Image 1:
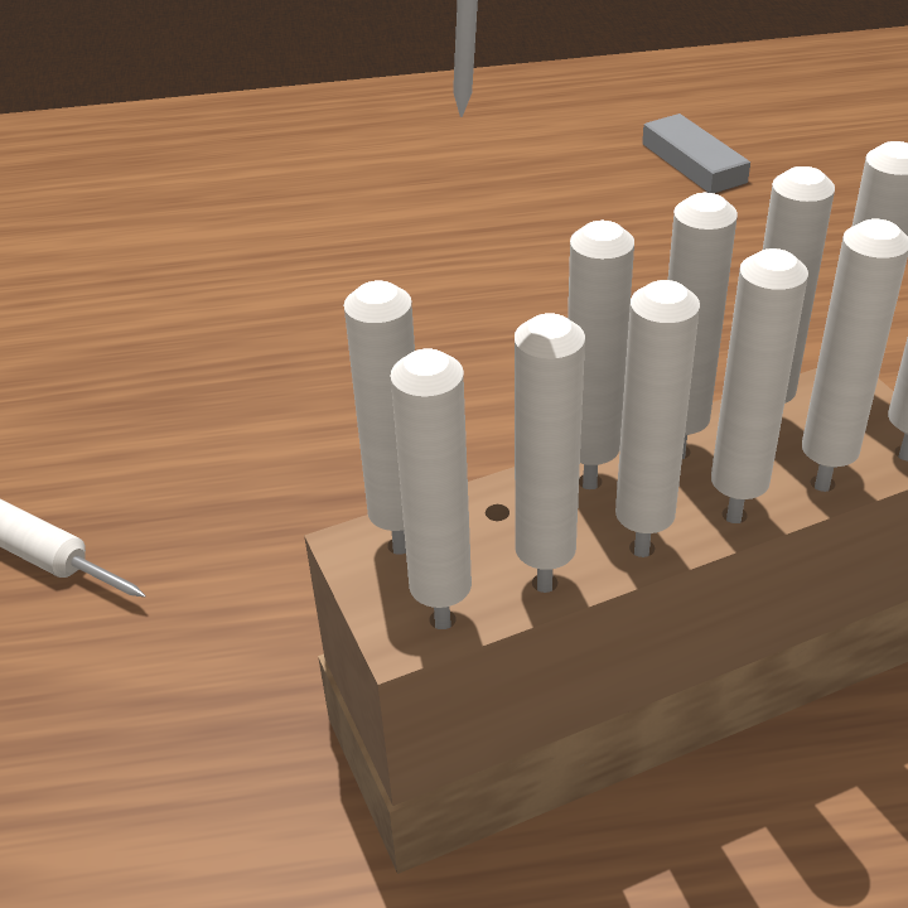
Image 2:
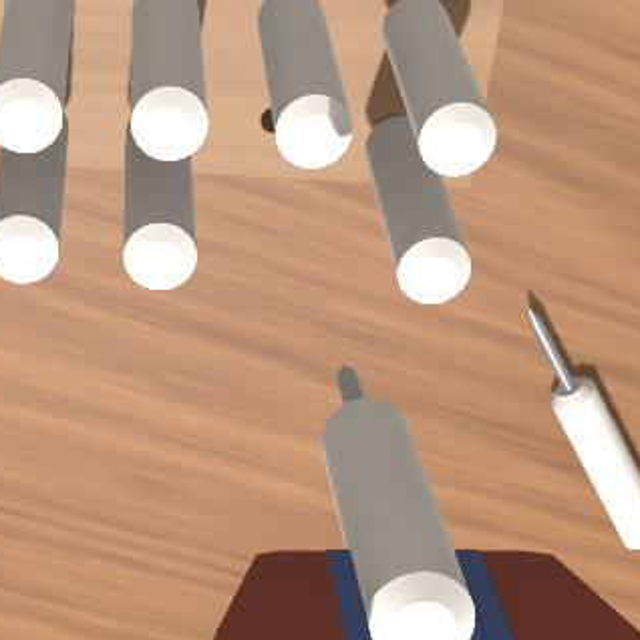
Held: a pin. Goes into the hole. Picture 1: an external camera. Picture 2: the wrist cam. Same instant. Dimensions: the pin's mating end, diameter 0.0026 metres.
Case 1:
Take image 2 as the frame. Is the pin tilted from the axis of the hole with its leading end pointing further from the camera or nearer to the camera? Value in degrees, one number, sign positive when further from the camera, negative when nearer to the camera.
+9

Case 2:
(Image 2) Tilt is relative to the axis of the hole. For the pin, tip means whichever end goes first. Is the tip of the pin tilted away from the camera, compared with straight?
Yes

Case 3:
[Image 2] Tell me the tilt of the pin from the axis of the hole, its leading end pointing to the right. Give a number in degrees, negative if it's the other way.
-2

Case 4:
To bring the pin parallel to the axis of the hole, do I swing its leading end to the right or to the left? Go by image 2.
Right

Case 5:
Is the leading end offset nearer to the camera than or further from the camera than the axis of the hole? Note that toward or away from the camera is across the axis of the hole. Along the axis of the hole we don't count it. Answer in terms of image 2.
Further
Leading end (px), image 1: (461, 116)
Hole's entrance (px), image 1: (497, 512)
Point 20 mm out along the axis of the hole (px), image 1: (495, 428)
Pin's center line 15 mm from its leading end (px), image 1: (466, 18)
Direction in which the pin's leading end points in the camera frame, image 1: [-0.04, 0.64, 0.77]
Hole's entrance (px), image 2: (274, 119)
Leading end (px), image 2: (343, 366)
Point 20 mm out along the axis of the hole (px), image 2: (282, 170)
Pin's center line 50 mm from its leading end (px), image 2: (395, 538)
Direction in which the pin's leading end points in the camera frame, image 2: [0.00, -0.47, 0.88]
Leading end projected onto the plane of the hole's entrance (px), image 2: (297, 127)
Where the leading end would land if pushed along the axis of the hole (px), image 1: (475, 515)
